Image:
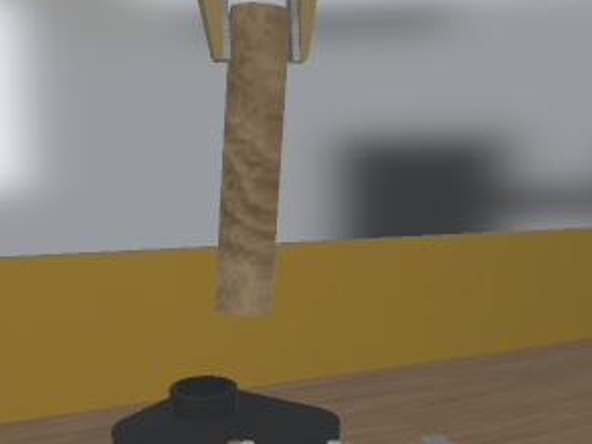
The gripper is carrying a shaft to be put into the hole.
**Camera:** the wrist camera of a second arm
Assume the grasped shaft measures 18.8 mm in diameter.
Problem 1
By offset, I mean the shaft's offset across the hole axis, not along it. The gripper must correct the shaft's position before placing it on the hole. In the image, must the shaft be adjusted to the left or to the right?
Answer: To the left
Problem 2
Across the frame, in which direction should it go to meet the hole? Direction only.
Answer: left
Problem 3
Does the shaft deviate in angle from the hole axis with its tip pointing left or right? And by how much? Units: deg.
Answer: Left, 4 deg
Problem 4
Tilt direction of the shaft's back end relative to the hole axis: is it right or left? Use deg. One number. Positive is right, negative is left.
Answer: 4
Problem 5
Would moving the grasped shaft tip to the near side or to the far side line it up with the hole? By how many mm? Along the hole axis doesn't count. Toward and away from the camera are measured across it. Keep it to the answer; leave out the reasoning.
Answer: Far side, 1.5 mm
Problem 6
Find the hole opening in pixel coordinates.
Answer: [203, 386]
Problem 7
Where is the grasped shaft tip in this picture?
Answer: [242, 309]
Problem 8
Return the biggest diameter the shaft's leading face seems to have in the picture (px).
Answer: 57 px
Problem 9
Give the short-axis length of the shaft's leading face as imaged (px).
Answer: 13 px
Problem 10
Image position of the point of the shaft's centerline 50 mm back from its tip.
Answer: [251, 156]
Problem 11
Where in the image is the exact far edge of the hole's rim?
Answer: [204, 377]
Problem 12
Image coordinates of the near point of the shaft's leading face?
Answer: [244, 315]
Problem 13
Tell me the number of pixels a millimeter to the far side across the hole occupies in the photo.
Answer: 1.0
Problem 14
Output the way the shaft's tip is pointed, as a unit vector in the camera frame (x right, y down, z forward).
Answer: [-0.06, 0.99, 0.14]
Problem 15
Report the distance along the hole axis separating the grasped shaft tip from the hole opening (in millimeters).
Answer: 26.6 mm
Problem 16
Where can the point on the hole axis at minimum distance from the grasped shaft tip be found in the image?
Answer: [202, 309]
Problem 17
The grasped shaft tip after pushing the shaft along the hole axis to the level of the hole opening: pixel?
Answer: [243, 386]
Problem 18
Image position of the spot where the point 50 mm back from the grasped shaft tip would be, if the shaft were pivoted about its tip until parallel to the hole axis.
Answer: [241, 155]
